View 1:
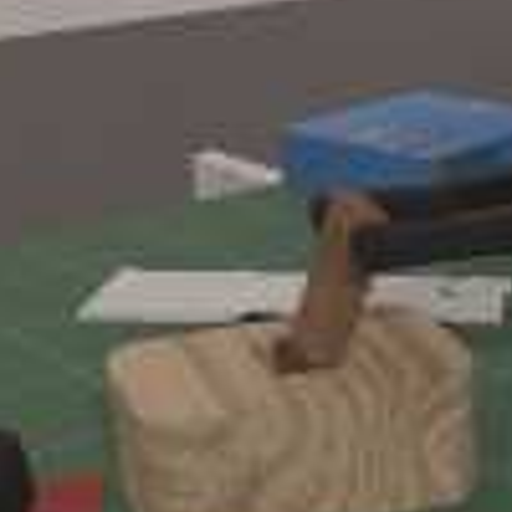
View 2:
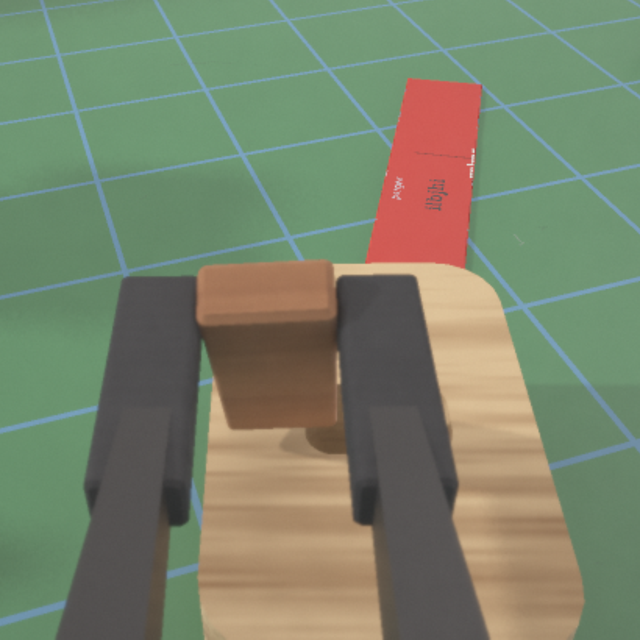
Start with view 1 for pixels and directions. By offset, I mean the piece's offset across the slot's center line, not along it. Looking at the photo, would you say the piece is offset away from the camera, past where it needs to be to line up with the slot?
No
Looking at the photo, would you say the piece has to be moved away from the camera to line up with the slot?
Yes
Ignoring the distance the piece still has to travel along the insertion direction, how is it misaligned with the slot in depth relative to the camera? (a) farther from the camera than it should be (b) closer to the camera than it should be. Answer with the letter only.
b
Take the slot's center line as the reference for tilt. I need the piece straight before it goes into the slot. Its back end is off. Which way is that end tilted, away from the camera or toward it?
Away from the camera.
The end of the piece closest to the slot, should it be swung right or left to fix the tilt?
It should be swung right.
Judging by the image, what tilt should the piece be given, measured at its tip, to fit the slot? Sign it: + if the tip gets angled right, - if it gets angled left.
20.0°
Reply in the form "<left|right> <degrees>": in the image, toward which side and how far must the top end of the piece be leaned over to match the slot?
left 20.0
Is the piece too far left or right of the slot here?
right
